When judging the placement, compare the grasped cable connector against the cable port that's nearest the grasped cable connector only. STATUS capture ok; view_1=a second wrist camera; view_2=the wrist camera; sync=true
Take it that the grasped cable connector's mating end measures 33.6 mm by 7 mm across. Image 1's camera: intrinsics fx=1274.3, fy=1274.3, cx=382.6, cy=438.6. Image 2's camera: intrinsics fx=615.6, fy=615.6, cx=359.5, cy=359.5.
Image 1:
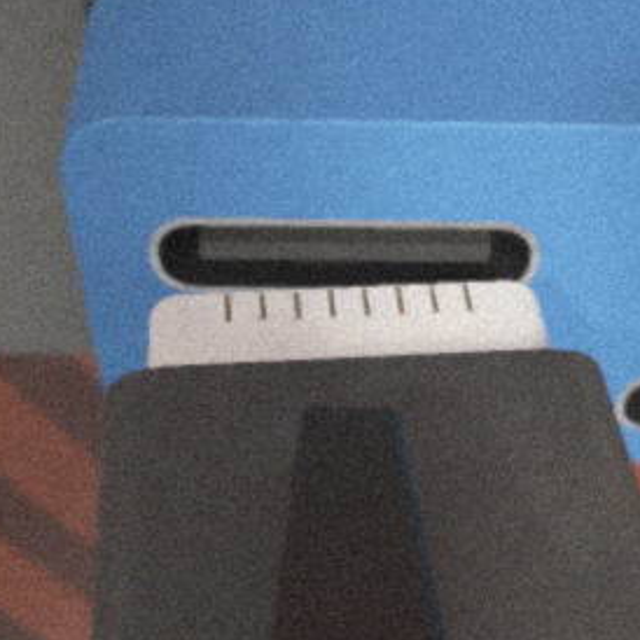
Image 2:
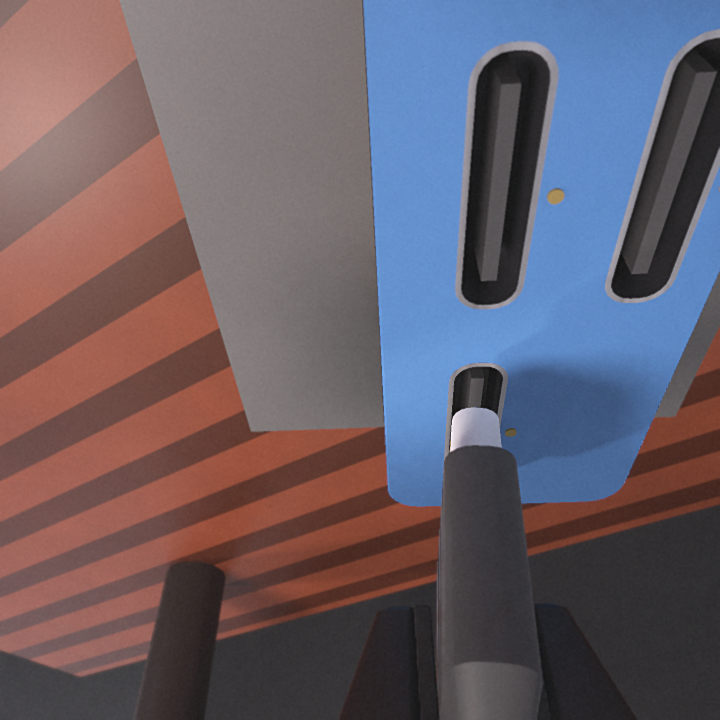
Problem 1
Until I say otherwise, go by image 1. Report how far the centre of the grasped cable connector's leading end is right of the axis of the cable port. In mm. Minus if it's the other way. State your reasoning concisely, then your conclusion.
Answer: Leading end at (345, 317), cable port at (345, 258)
Gap along the axis ≈ 9.1 mm
Pushed straight in, it lands at (345, 245)
Its miss has a component of 0.5 px left
Scale that way ≈ 10.9 px/mm
Offset = 0.5 / 10.9 = 0.0 mm
Answer: 0.0
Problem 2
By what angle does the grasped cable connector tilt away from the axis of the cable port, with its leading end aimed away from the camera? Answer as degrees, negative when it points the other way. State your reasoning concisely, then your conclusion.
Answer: Leading end at (345, 317)
10 mm back along its center line: (356, 398)
If it were straight, that would be at (346, 406)
The difference has a component of 6.9 px toward the camera
At about 7.84 px/mm, that's 6.9 / 7.84 = 0.9 mm
Its tail end leans asin(0.9 / 10) = 5° that way, so its leading end points away from the camera
Answer: 5
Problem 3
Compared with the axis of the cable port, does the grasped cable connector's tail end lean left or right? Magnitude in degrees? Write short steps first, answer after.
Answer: Leading end at (345, 317)
10 mm back along its center line: (356, 398)
If it were straight, that would be at (346, 406)
The difference has a component of 10.3 px right
At about 12.23 px/mm, that's 10.3 / 12.23 = 0.8 mm
Its tail end leans asin(0.8 / 10) = 5° that way, so its leading end points left
Answer: 5° right
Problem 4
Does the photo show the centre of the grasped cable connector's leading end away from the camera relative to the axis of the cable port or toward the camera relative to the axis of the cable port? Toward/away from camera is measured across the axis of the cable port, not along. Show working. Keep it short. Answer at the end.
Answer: Image 1: leading end at (345, 317), cable port at (345, 258)
Image 2: leading end at (469, 477), cable port at (472, 432)
Let g be the gap along the axis, d the offset away from image 1's camera, and s the offset to the right in image 1
s ≈ 0.0 mm
In image 1 it looks 5.1 mm out along the axis: 0.69 g + 0.72 d = 5.1
In image 2 it looks -1.6 mm across the axis (right is positive): 0.99 d + 0.14 s = -1.6
Solving: g = 9.1 mm, d = -1.6 mm
Answer: Toward
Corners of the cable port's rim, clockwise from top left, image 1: (154, 223), (535, 228), (524, 290), (163, 286)
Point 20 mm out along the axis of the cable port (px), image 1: (347, 427)
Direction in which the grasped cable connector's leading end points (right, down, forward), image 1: [-0.11, -0.72, 0.68]
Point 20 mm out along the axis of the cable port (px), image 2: (488, 536)
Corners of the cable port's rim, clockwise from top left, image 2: (454, 367), (505, 365), (486, 485), (446, 486)
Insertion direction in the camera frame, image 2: [0.00, -0.72, 0.70]
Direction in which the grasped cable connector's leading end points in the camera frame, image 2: [0.10, -0.66, 0.75]
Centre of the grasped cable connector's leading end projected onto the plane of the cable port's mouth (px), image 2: (463, 433)
